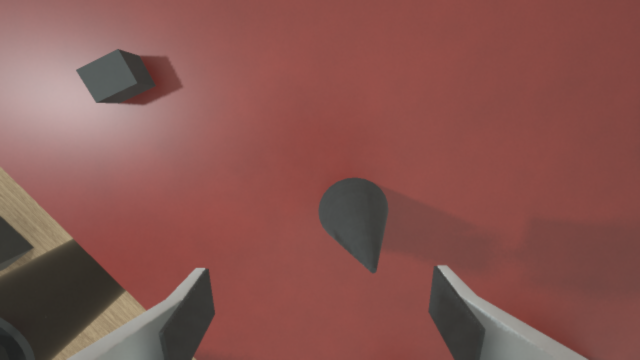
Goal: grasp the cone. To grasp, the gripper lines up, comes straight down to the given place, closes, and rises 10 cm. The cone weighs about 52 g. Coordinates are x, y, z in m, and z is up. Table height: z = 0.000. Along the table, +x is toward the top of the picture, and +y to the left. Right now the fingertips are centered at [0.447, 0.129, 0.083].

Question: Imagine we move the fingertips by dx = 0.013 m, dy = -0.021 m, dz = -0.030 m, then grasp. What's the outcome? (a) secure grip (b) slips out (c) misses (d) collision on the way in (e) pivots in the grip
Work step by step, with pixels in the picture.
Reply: Open fingertips: [270, 234] and [448, 232]
Their height above the table: 0.053 m
Way in: clear.
The fingers overlap it by 0.021 m from their tips.
Width at the pads: 0.016 m
Once gripped, the pads press on it about 20° from head-on.
Weight: about 52 g
Center of mass: [357, 222], 0.002 m horizontally from the middle of where it's gripped
The pads can hold that.
Answer: a

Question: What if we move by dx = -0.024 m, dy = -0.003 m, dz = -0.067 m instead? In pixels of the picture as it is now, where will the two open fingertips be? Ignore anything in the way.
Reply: [257, 255] and [391, 254]

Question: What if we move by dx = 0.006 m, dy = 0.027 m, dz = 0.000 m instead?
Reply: [148, 280] and [369, 278]

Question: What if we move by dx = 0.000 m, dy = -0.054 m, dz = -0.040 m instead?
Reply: [330, 245] and [493, 243]

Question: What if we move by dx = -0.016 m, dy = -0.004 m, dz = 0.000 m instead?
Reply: [224, 320] and [434, 318]

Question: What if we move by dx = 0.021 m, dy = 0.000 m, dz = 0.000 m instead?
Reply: [206, 248] and [436, 246]

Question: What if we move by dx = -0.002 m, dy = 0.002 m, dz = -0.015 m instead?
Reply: [220, 275] and [413, 273]

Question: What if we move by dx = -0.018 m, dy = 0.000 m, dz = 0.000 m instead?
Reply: [216, 323] and [426, 321]
